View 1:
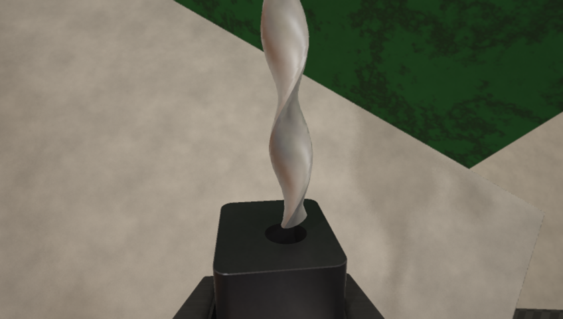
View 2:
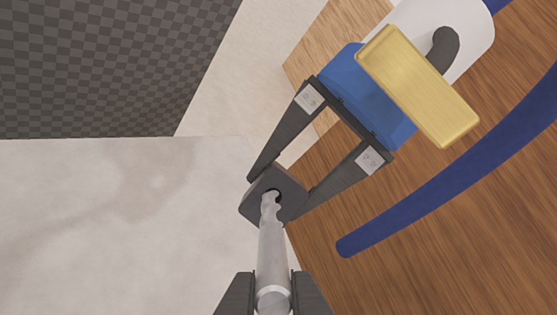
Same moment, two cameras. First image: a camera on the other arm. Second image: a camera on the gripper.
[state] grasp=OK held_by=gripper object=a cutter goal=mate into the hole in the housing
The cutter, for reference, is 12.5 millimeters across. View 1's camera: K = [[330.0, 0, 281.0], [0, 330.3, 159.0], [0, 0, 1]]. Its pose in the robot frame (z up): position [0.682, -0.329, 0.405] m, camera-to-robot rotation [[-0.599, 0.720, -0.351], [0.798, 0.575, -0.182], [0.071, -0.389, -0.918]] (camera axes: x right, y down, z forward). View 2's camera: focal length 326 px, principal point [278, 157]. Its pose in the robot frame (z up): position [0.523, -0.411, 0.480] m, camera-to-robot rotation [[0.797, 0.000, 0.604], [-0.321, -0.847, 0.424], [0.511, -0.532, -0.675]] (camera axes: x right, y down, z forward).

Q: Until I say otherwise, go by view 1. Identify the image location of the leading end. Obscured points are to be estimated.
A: [294, 219]
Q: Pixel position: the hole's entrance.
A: [285, 232]
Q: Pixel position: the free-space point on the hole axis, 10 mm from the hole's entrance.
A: [285, 202]
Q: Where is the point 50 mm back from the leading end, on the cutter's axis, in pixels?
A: [285, 43]
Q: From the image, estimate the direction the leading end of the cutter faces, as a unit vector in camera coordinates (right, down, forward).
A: [0.06, 0.97, 0.25]
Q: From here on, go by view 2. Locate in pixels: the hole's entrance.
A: [273, 196]
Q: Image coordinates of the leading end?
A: [270, 195]
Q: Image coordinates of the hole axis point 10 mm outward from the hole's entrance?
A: [273, 199]
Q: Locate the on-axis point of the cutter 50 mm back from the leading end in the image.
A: [271, 218]
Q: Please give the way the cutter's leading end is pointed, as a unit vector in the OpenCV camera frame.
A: [-0.03, -0.15, 0.99]
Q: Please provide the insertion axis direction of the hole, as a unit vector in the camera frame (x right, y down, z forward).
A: [-0.02, -0.09, 1.00]
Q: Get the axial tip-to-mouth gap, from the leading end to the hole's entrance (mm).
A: 4 mm
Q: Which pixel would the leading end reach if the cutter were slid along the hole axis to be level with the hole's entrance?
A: [270, 193]
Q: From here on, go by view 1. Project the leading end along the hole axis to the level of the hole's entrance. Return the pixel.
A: [294, 232]
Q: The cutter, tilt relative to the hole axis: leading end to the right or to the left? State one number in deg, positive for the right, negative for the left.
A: +3
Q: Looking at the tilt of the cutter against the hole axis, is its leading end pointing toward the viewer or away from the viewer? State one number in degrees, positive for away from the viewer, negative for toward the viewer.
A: -2
